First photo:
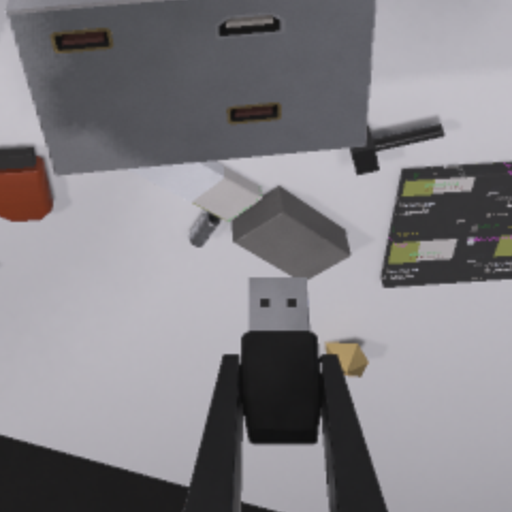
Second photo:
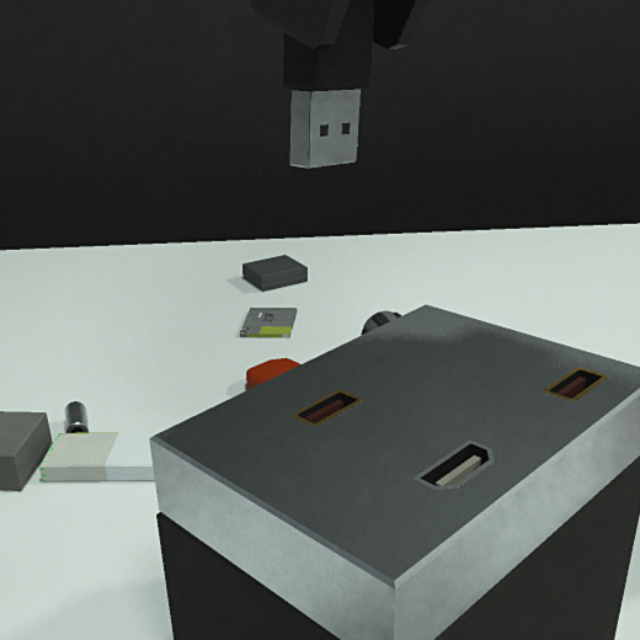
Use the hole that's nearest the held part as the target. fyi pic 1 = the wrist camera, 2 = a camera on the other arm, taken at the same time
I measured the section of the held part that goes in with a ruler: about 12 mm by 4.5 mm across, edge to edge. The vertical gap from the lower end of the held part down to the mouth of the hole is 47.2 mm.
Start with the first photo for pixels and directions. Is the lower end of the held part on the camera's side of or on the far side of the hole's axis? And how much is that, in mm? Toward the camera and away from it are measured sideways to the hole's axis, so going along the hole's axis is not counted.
0 mm
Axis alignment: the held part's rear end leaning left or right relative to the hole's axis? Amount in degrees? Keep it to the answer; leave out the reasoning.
Left, 6°
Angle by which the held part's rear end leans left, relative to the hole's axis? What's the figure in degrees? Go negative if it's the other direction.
+6
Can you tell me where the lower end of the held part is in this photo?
(277, 282)
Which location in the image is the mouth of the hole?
(254, 113)
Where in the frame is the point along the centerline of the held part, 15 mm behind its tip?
(280, 355)
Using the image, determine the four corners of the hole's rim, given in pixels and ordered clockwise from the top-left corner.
(230, 109), (278, 104), (278, 117), (231, 122)
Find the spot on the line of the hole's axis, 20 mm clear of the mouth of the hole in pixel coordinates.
(263, 176)
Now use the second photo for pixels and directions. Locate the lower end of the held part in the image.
(323, 163)
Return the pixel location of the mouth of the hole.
(327, 407)
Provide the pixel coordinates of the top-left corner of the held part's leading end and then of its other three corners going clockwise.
(288, 165), (337, 159), (357, 162), (308, 168)
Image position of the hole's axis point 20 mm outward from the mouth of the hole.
(326, 312)
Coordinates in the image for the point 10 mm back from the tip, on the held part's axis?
(326, 101)
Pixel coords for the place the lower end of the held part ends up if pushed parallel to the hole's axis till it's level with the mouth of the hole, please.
(327, 407)
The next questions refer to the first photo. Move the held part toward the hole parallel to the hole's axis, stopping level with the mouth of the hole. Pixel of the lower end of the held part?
(254, 113)
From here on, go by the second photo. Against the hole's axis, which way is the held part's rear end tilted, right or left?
Right
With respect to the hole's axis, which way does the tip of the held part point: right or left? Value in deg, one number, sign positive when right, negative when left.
-4
